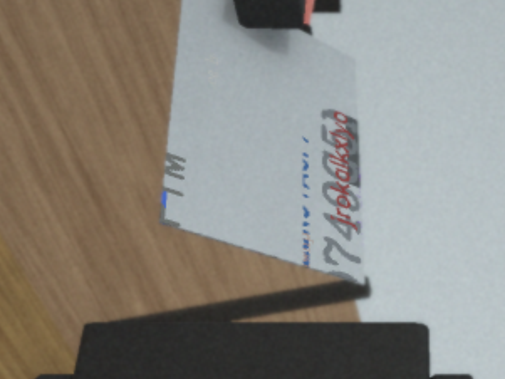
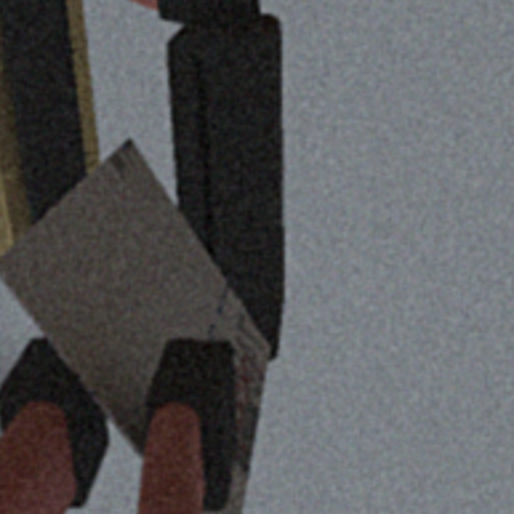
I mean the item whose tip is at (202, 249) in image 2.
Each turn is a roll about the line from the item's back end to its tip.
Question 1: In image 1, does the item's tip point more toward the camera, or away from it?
toward
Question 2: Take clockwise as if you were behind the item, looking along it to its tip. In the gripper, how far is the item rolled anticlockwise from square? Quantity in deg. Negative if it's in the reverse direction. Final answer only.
31.4
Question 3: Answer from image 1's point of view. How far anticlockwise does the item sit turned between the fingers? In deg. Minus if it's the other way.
-31.4
